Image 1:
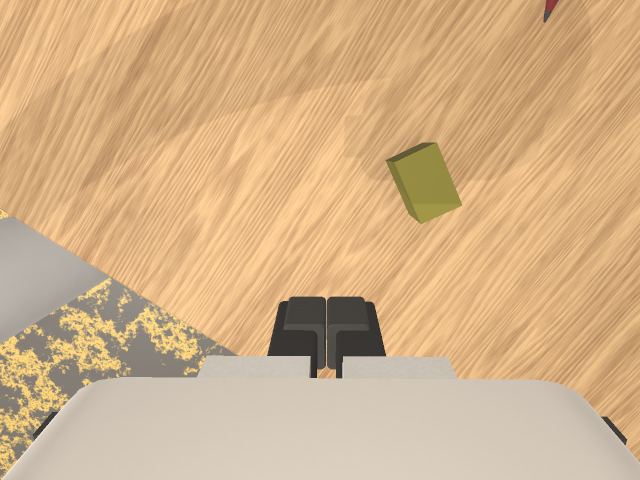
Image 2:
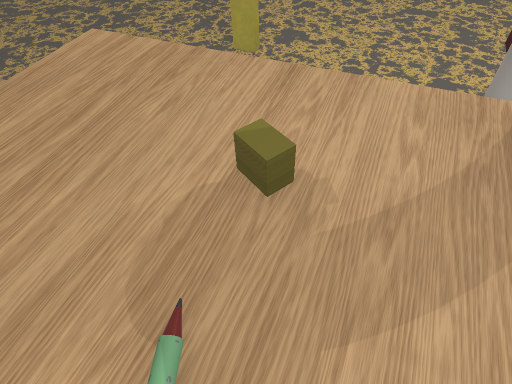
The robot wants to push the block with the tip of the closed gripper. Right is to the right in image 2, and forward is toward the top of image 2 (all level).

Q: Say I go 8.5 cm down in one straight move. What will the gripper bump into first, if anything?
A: Nothing
